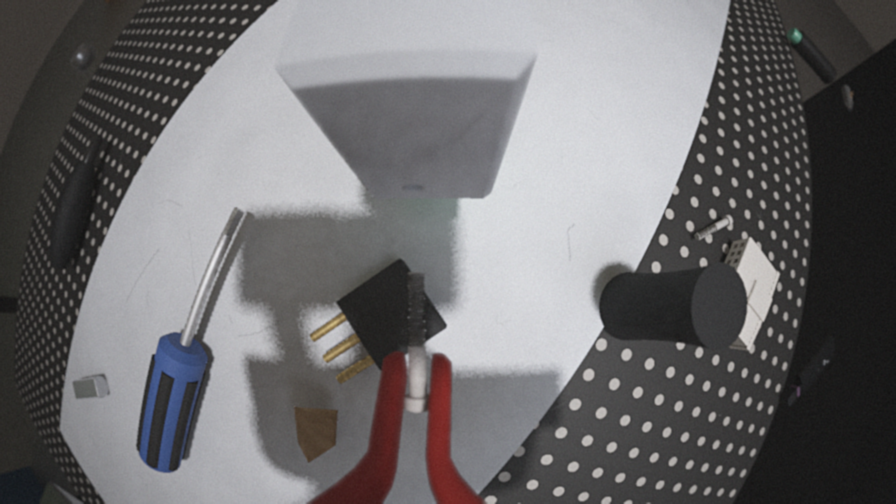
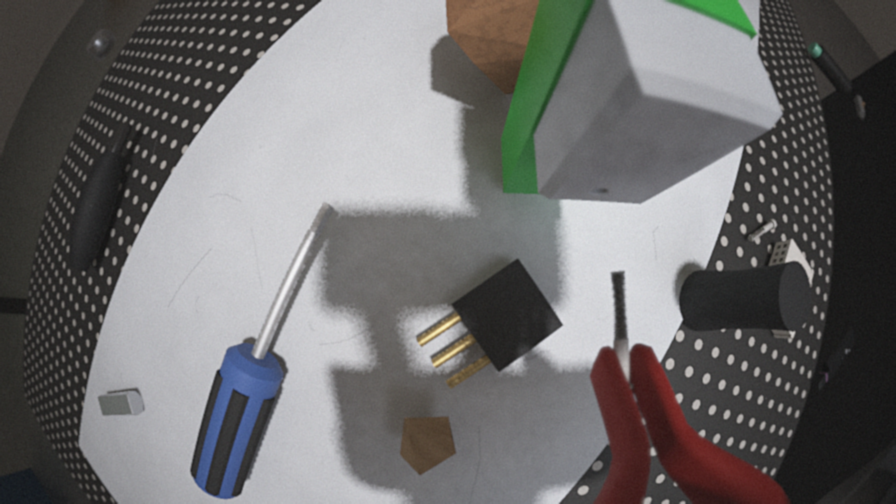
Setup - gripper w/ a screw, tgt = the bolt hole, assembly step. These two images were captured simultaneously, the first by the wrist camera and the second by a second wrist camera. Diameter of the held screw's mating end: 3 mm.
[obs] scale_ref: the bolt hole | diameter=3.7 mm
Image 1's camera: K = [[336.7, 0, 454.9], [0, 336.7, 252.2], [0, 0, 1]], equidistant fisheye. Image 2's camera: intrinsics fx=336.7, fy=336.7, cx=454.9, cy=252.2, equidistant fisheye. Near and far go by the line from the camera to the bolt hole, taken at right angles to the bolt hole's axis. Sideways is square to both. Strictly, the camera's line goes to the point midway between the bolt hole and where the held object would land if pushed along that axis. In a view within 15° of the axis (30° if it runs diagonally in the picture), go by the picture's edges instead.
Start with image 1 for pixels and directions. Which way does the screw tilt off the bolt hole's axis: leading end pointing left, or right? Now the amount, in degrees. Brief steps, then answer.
Leading end at (416, 273)
20 mm back along its center line: (418, 393)
If it were straight, that would be at (415, 392)
The difference has a component of 2.6 px right
At about 6.07 px/mm, that's 2.6 / 6.07 = 0.4 mm
Its rear end leans asin(0.4 / 20) = 1° that way, so its leading end points left
Answer: Left, 1°

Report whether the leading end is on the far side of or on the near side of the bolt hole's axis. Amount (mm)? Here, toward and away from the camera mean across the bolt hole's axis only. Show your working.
Image 1: leading end at (416, 273), bolt hole at (413, 188)
Image 2: leading end at (617, 271), bolt hole at (599, 192)
Let g be the gap along the axis, d the offset away from image 1's camera, and s the offset to the right in image 1
s ≈ 0.9 mm
In image 1 it looks 13.8 mm out along the axis: 0.95 g + 0.32 d = 13.8
In image 2 it looks 2.3 mm across the axis (right is positive): -0.54 d + 0.84 s = 2.3
Solving: g = 15.5 mm, d = -2.9 mm
Answer: Near side, 2.9 mm

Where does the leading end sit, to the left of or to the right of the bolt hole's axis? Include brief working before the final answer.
Leading end at (416, 273), bolt hole at (413, 188)
Gap along the axis ≈ 15.5 mm
Pushed straight in, it lands at (419, 183)
Its miss has a component of 5.3 px right
Scale that way ≈ 5.64 px/mm
Offset = 5.3 / 5.64 = 0.9 mm
Answer: Right

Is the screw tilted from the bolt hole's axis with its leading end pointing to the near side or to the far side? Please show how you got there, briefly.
If it were straight, the screw would be seen about 86° from end-on
It's seen about 83° from end-on
Its rear end leans 86 - 83 = 3° to the near side, so its leading end points to the far side
Answer: Far side

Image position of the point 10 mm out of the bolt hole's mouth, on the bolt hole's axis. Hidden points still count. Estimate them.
(411, 242)

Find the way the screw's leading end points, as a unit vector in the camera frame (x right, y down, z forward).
[-0.02, -0.98, 0.18]

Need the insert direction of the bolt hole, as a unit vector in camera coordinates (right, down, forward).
[0.01, -0.99, 0.14]

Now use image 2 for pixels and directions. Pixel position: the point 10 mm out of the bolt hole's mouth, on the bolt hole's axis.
(603, 243)

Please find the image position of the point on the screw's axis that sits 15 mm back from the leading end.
(621, 355)

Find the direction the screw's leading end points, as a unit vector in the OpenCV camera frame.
[-0.02, -0.98, 0.18]

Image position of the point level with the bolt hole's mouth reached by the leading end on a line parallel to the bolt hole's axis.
(611, 188)
